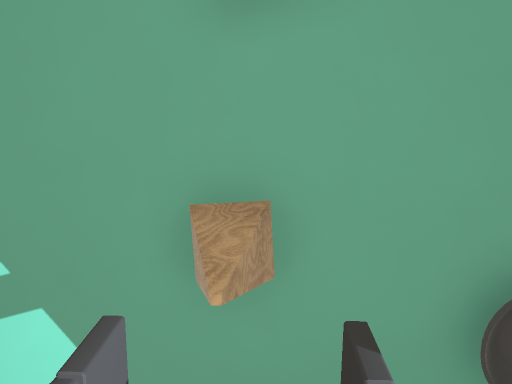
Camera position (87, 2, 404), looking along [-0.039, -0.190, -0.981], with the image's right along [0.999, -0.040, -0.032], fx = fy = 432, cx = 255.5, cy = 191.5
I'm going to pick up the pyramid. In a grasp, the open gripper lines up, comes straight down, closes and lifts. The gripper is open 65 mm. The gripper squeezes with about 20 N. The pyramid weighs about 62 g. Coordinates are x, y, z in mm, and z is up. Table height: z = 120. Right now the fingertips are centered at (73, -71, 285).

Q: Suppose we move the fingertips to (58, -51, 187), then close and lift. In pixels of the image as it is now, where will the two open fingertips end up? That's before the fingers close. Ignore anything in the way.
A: (157, 213) and (281, 215)

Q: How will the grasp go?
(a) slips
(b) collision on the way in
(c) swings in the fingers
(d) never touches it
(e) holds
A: d
